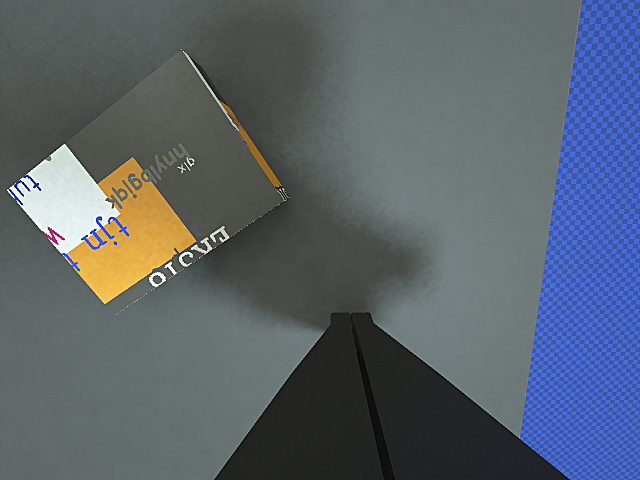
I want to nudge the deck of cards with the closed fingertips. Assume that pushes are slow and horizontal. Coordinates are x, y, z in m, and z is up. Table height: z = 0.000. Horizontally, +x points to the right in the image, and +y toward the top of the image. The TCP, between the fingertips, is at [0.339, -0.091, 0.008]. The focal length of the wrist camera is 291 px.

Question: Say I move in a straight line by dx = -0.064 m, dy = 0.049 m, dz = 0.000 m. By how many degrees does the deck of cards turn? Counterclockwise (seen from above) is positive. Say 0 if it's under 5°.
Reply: 0

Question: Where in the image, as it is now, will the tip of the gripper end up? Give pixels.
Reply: [195, 221]

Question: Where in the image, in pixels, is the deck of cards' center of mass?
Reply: [157, 194]

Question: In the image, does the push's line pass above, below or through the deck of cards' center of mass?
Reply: Through it
